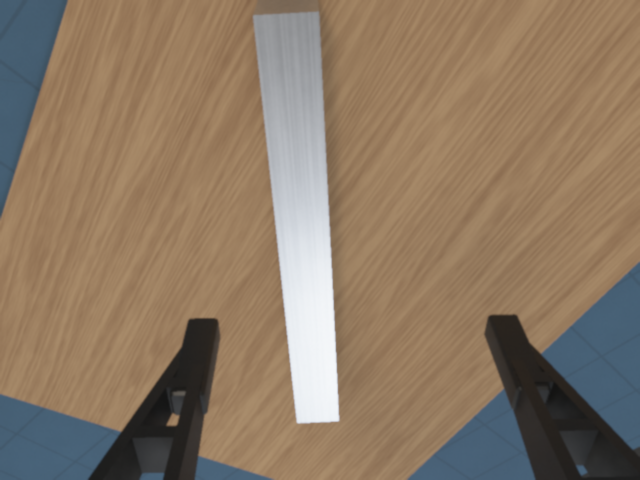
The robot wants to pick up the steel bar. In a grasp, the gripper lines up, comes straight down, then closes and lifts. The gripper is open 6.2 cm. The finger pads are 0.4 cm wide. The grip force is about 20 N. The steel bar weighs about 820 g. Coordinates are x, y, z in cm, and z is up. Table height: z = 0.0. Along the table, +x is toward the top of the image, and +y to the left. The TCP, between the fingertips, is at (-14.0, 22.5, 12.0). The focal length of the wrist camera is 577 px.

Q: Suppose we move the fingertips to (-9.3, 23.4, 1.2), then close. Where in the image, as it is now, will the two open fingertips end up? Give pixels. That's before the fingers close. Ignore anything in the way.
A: (216, 9) and (397, 8)

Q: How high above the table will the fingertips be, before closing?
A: 1.2 cm

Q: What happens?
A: It swings in the fingers, since they grip too far from its center of mass.

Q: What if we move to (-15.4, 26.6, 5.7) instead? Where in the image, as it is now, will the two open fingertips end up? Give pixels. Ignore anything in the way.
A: (122, 230) and (307, 228)

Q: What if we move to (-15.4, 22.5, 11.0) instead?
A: (230, 340) and (466, 337)
